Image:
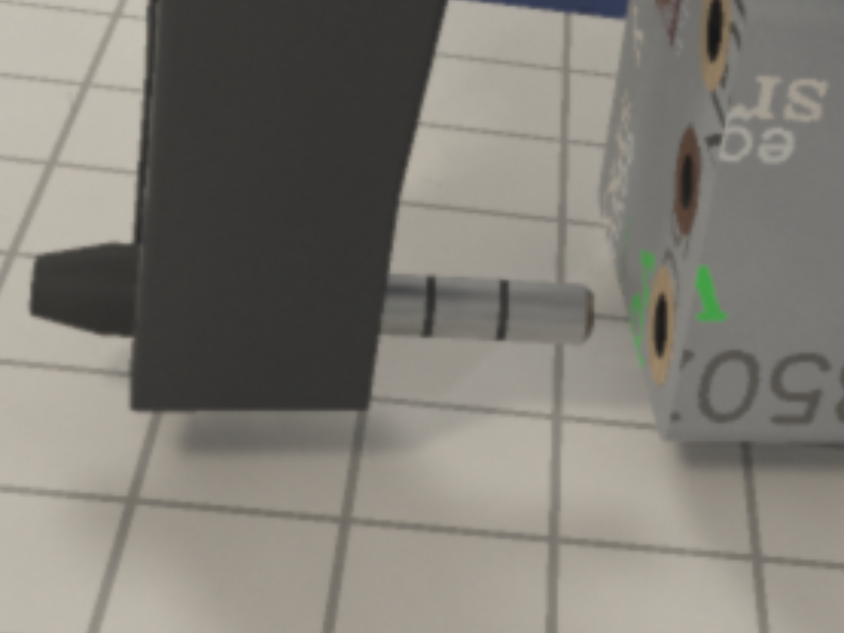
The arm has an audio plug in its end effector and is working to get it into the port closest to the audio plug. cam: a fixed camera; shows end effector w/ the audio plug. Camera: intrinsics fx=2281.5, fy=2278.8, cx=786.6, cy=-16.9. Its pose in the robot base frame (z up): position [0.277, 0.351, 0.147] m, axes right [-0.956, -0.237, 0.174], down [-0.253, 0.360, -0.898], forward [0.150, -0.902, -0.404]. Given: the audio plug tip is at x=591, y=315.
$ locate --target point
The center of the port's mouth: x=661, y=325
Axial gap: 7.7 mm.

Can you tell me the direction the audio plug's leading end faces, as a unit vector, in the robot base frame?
[-0.92, -0.39, 0.01]
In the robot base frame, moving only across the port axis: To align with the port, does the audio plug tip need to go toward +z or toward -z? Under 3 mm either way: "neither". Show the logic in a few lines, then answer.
Move toward the bottom of the picture ≈ 0.9 mm, along [-0.24, 0.50, -0.83]
Move away from the viewer ≈ 1.0 mm, along [0.37, -0.75, -0.55]
z: 0.9 × -0.83 + 1.0 × -0.55 = -1.3 mm
So: neither
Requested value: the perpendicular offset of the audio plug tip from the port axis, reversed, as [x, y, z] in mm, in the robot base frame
[0.2, -0.4, -1.3]
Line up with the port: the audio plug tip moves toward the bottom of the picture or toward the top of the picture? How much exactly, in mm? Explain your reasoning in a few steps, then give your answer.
Leading end at x=591, y=315, port at x=661, y=325
Gap along the axis ≈ 7.7 mm
Pushed straight in, it lands at x=663, y=317
Its miss has a component of 8.3 px toward the top of the picture
Scale that way ≈ 9.54 px/mm
Offset = 8.3 / 9.54 = 0.9 mm
So: Down, 0.9 mm
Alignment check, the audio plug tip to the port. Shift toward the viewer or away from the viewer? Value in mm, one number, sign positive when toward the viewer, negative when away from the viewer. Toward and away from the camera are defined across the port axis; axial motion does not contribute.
-1.0
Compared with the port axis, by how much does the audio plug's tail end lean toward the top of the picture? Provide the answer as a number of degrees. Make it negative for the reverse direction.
1
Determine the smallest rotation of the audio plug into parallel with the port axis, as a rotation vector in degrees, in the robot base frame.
[0, 0, 3]
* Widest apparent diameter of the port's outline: 66 px
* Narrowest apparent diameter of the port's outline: 14 px
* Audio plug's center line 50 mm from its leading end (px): x=96, y=288
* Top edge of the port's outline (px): x=662, y=292
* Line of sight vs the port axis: 77°
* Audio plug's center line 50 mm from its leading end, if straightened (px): x=94, y=299
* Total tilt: 3°
